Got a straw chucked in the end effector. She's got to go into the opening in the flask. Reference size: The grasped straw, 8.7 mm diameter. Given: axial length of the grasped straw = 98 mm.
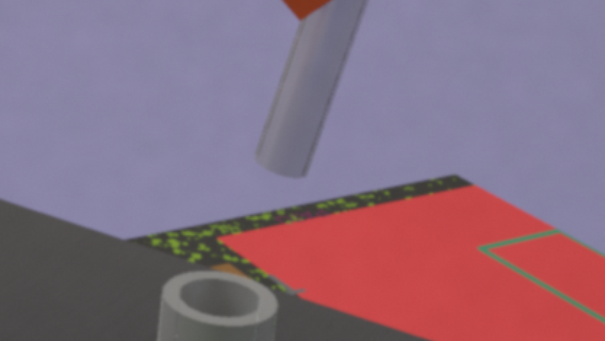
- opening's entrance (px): [219, 297]
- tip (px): [280, 165]
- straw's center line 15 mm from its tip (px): [310, 79]
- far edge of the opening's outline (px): [222, 279]
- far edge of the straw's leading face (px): [281, 155]
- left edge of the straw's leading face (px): [253, 156]
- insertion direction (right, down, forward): [-0.05, 0.95, 0.32]
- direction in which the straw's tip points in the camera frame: [-0.25, 0.91, 0.32]
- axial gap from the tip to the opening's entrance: 19 mm
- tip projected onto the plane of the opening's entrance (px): [267, 273]
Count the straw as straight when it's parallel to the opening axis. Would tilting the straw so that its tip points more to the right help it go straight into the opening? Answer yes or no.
yes
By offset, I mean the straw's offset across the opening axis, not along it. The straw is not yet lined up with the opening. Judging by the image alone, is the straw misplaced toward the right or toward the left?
Toward the right
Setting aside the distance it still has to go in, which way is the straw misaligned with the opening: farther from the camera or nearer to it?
Farther
